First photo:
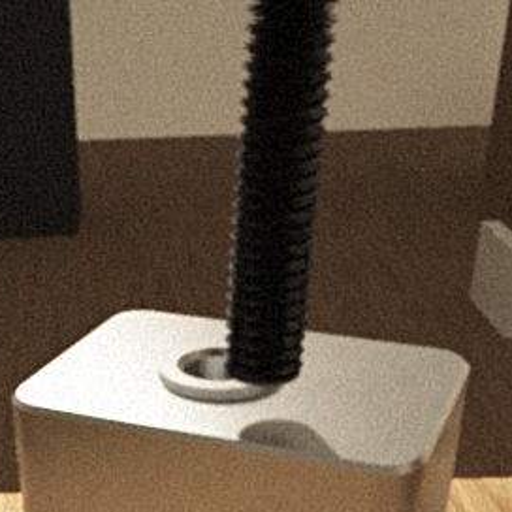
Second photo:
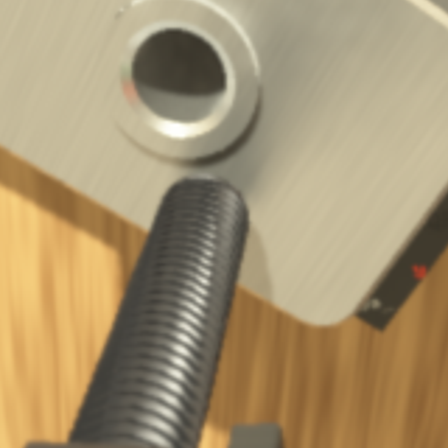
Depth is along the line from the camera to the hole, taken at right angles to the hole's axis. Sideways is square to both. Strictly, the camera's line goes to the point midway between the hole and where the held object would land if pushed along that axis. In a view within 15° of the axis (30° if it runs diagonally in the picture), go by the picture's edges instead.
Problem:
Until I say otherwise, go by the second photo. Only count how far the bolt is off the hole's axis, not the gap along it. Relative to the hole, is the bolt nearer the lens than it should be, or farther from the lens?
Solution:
Farther
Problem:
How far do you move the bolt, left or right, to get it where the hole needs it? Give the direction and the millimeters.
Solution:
17 mm left
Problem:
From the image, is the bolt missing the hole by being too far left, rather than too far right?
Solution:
No
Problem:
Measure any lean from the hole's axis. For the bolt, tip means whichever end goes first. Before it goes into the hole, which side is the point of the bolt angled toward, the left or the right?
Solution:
It's angled toward the left.
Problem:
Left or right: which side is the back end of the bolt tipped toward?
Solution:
Right
